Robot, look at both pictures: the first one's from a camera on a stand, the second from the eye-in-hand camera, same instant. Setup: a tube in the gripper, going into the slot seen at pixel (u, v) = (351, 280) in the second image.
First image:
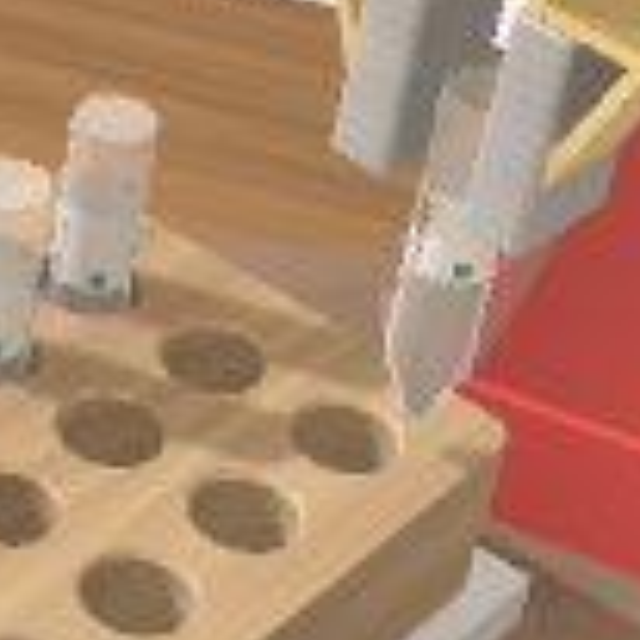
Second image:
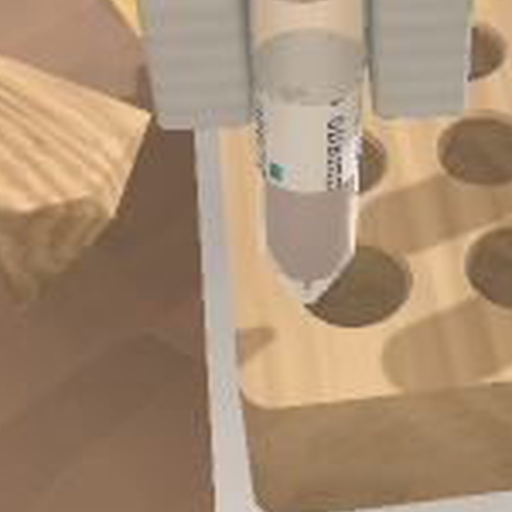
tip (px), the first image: (413, 416)
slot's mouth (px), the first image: (347, 435)
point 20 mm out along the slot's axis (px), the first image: (373, 323)
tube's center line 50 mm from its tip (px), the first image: (485, 109)
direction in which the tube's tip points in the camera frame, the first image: [-0.08, 0.80, 0.59]
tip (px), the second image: (306, 295)
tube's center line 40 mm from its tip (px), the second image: (307, 64)
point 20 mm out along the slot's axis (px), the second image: (350, 176)
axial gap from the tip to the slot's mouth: 4 mm
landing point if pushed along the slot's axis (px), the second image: (307, 316)
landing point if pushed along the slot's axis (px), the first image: (407, 440)
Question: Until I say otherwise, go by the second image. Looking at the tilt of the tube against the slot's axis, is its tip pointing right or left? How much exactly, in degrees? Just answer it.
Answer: left, 2.2°
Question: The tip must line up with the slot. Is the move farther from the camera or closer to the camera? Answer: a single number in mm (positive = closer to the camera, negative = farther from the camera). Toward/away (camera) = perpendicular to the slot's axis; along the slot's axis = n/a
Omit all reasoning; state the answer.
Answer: -6
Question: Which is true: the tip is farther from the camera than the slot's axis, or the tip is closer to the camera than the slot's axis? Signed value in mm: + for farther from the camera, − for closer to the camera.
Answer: -6
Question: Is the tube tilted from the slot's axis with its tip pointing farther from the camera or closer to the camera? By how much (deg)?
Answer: farther, 1.9°
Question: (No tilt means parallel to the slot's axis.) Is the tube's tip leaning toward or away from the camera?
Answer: It's leaning away from the camera.
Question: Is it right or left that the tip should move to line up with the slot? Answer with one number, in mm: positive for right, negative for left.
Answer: 6
